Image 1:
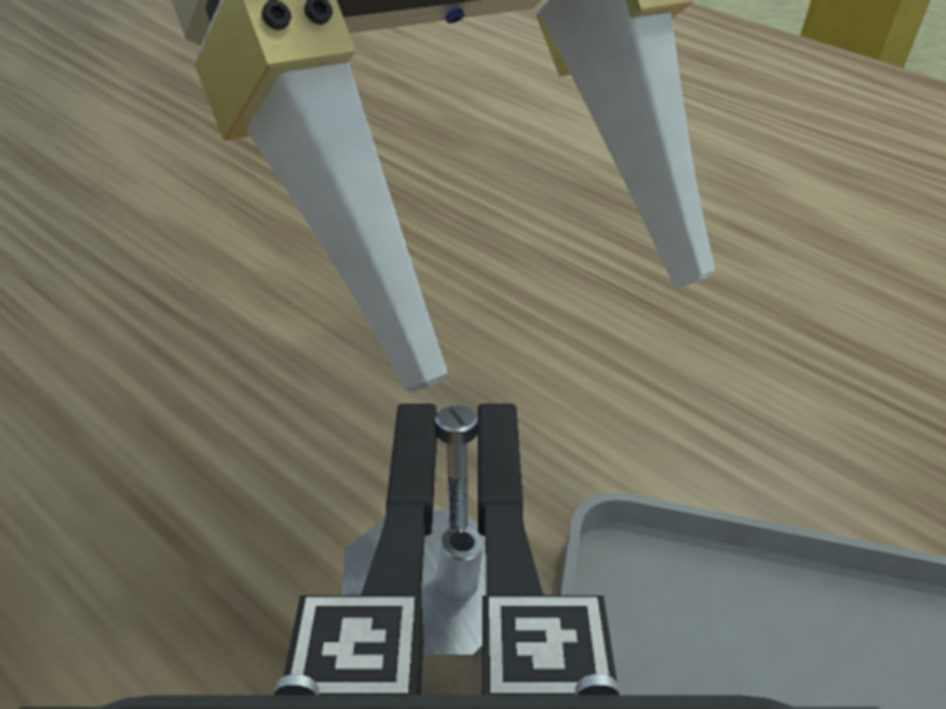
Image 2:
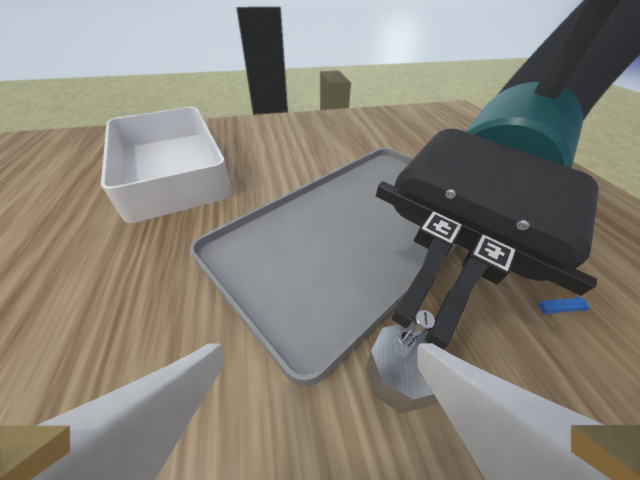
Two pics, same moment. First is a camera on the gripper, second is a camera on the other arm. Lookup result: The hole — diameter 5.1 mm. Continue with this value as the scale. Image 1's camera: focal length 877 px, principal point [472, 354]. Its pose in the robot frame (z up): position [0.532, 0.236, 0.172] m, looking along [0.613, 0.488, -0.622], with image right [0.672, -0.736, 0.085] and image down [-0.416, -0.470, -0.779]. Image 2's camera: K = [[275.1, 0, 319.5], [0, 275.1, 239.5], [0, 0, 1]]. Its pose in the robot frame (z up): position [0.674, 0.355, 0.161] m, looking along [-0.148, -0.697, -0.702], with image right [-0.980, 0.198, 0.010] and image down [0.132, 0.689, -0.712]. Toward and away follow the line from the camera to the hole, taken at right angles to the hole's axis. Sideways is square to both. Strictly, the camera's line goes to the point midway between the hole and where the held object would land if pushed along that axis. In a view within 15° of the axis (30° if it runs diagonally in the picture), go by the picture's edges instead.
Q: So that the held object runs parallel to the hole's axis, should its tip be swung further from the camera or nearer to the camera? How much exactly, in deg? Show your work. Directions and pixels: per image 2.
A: Tip at [406, 342]
20 mm back along its center line: [419, 325]
If it were straight, that would be at [417, 320]
The difference has a component of 3.2 px nearer to the camera
At about 2.01 px/mm, that's 3.2 / 2.01 = 1.6 mm
Its rear end leans asin(1.6 / 20) = 5° that way, so its tip points further from the camera
Answer: Nearer, 5°
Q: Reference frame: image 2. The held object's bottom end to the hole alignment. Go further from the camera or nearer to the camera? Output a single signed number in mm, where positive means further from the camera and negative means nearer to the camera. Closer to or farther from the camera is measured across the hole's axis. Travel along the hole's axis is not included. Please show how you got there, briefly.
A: Image 2: tip at [406, 342], hole at [406, 337]
Image 1: tip at [458, 525], hole at [462, 541]
Let g be the gap along the axis, d the offset away from image 2's camera, and s the offset to the right in image 2
s ≈ 0.9 mm
In image 2 it looks -2.2 mm out along the axis: 0.51 g + 0.86 d = -2.2
In image 1 it looks 2.9 mm out along the axis: 0.64 g - 0.77 d - 0.08 s = 2.9
Solving: g = 0.9 mm, d = -3.1 mm
Answer: 3.1
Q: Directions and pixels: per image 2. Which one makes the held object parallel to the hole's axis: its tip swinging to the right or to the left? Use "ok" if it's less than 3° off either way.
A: Right
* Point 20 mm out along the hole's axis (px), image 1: [470, 470]
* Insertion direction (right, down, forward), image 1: [-0.09, 0.78, 0.62]
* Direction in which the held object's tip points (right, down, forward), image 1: [0.00, 0.83, 0.56]
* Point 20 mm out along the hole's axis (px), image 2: [417, 315]
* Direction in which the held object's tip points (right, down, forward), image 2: [-0.03, 0.63, 0.78]
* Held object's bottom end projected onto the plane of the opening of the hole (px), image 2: [405, 343]
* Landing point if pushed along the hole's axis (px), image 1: [457, 528]
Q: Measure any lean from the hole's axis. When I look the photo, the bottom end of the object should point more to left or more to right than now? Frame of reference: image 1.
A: left
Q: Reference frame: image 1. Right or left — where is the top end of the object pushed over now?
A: It is pushed over to the left.
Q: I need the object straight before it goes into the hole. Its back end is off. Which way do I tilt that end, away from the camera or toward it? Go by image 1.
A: Toward the camera.
